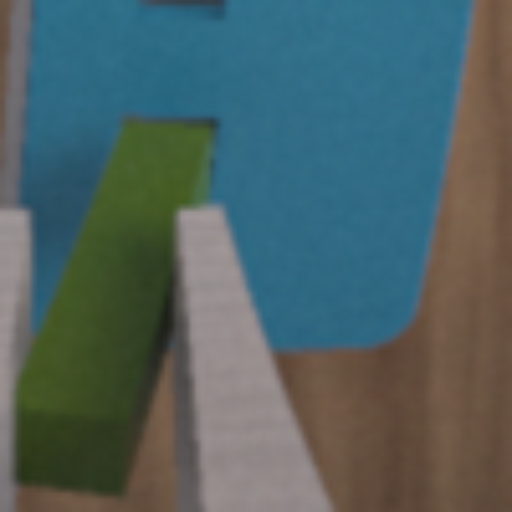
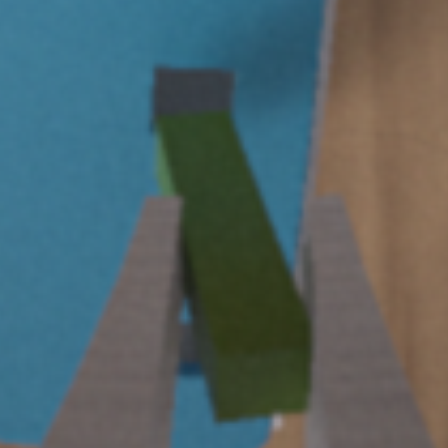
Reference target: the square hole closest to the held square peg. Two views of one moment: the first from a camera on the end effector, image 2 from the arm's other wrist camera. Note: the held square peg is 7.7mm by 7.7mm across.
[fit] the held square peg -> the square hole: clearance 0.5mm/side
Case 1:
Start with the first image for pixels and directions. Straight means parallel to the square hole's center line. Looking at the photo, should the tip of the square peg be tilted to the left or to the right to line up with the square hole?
To the left.

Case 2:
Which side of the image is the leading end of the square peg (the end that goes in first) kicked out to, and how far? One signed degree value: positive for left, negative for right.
-9°

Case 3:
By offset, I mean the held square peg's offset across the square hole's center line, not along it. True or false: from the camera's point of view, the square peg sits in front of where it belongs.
True
